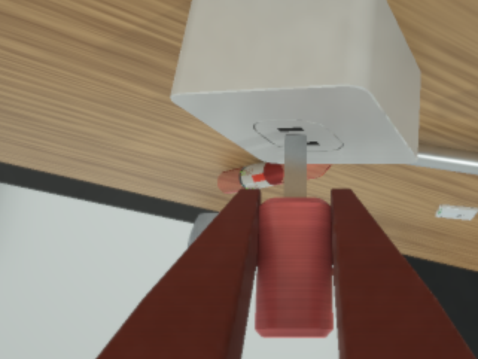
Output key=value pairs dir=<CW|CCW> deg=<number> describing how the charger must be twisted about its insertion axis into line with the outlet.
dir=CCW deg=21.7

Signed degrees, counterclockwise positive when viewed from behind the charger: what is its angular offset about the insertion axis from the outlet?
-21.7

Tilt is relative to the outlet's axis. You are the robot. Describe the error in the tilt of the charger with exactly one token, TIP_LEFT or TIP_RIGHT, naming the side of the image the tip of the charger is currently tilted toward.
TIP_LEFT
